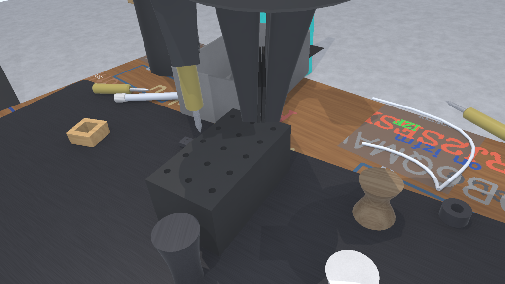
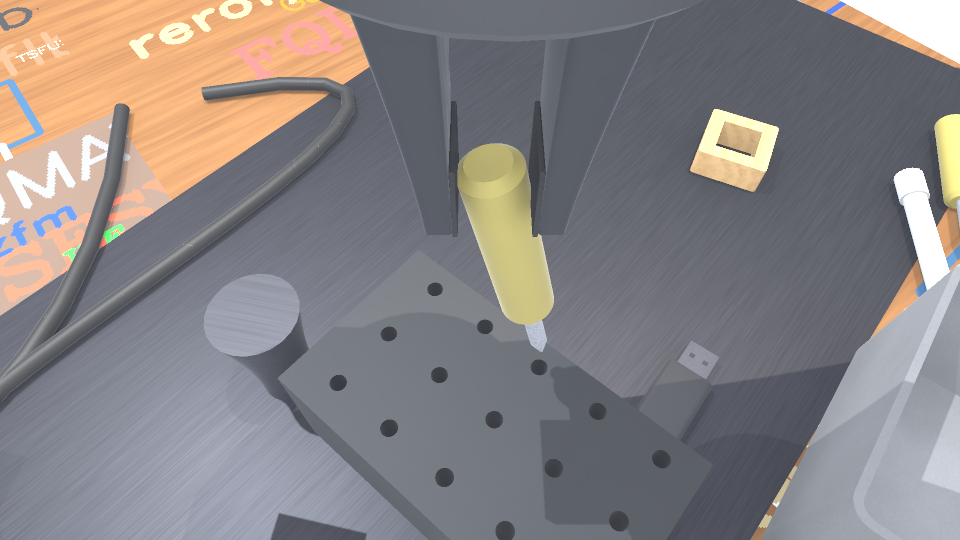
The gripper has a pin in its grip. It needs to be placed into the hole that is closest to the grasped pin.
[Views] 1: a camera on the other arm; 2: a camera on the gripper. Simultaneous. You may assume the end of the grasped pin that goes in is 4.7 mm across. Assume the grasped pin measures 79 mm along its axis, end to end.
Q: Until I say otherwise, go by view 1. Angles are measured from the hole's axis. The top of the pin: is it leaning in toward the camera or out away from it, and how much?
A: In toward the camera, 12 degrees
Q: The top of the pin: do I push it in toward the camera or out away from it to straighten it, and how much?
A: Out away from the camera, 12 degrees
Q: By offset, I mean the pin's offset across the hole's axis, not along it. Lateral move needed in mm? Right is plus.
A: 1 mm
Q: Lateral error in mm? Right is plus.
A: -1 mm
